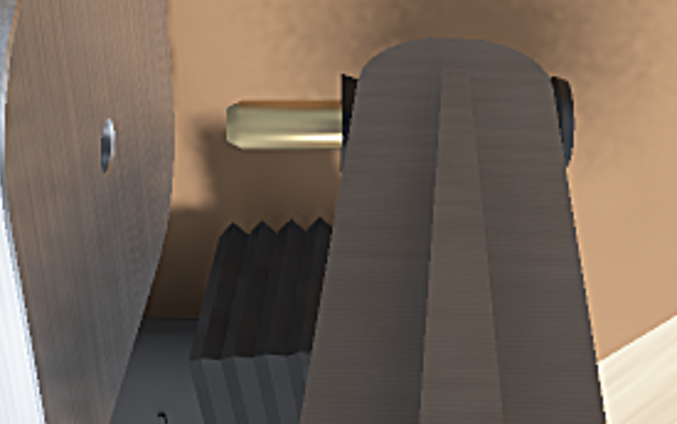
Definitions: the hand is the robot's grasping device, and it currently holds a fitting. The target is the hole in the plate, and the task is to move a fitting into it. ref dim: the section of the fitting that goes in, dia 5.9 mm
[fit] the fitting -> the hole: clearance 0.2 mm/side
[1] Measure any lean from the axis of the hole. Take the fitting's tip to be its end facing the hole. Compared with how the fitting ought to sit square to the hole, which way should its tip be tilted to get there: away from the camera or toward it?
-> Away from the camera
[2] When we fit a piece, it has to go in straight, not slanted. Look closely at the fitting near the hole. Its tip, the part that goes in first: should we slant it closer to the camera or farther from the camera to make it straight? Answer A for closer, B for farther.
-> B
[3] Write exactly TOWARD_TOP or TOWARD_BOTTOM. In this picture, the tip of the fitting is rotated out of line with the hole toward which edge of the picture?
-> TOWARD_BOTTOM
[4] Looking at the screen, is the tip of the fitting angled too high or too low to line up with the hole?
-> Too low
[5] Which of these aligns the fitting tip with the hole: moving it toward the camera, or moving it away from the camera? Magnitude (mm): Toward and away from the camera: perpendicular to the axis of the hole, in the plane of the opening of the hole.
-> Away, 1.8 mm
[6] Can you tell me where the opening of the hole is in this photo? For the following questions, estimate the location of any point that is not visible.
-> [107, 147]
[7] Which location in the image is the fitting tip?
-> [227, 124]
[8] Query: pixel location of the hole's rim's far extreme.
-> [113, 147]
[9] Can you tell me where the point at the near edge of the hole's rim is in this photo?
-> [101, 147]
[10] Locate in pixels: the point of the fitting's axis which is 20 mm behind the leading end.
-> [395, 124]
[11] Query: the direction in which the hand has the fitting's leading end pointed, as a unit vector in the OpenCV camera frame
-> [-0.99, 0.00, -0.11]
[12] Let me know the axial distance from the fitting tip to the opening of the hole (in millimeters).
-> 14.5 mm
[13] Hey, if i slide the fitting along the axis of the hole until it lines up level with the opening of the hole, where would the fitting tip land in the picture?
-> [105, 119]
